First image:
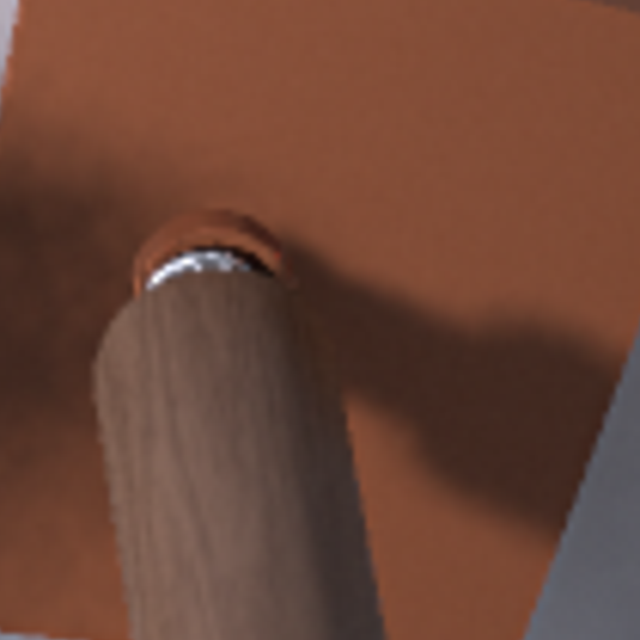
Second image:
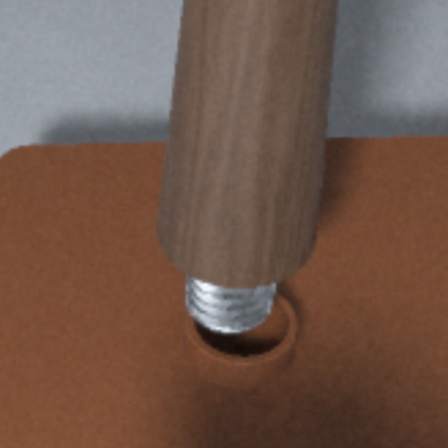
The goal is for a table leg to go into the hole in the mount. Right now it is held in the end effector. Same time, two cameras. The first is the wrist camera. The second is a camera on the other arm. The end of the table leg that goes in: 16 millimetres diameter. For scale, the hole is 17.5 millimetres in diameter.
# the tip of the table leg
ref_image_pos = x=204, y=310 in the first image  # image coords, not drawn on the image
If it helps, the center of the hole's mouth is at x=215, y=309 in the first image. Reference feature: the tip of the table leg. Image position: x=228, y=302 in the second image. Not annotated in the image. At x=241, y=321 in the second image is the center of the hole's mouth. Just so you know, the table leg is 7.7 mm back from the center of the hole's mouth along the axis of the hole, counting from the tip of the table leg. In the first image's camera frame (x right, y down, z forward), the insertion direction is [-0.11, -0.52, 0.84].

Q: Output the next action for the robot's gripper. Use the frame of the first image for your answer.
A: Shift the table leg 1 mm right and 4 mm farther from the camera. Then guide it straight in.
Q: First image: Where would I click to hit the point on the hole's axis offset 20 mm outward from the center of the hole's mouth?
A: x=229, y=385
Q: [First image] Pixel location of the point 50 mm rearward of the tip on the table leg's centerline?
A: x=243, y=543
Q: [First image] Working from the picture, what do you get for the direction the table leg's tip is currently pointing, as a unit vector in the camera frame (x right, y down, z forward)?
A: [-0.11, -0.52, 0.84]
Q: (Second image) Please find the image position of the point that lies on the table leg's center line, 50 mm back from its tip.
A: x=252, y=71
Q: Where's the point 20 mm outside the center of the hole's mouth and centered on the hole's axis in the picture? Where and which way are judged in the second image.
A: x=250, y=241
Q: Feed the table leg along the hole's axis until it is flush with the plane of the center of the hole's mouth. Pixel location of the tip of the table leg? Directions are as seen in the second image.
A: x=225, y=332
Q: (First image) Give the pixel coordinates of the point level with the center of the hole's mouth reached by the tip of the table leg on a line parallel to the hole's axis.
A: x=199, y=282
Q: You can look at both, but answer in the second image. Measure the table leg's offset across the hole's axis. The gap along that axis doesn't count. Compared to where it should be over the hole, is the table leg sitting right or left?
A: left
